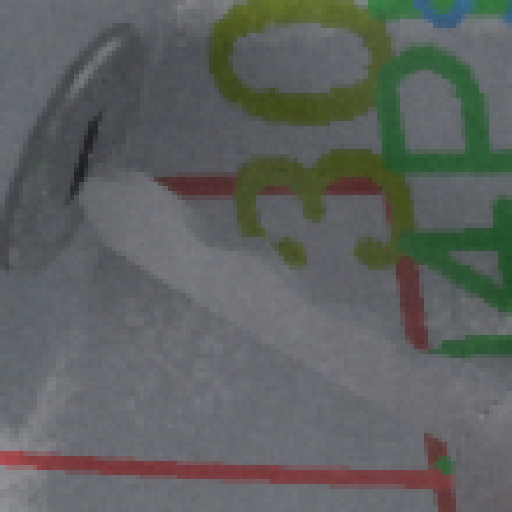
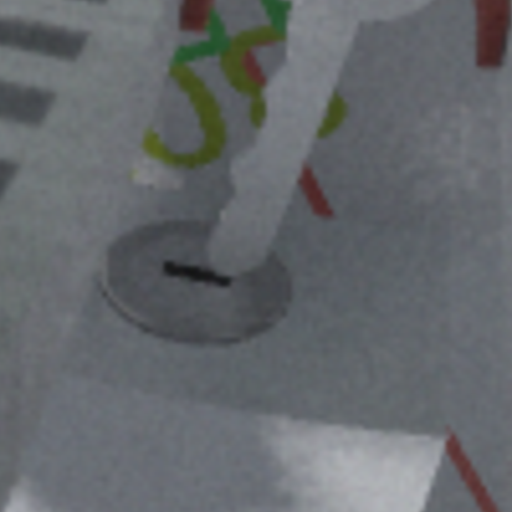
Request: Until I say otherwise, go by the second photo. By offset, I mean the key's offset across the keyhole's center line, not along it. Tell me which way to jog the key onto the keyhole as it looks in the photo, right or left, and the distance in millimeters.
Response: Left, 2.3 millimeters

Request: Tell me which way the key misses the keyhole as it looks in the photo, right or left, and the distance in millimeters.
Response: Right, 2.3 millimeters

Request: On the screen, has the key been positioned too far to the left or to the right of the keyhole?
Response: It has been positioned too far to the right.

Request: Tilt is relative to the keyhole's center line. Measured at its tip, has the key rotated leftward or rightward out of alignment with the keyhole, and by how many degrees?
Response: Leftward, 8°

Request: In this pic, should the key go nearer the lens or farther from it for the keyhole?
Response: Nearer

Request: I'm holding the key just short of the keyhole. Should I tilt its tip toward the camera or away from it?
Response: Away from the camera.

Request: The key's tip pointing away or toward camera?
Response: toward
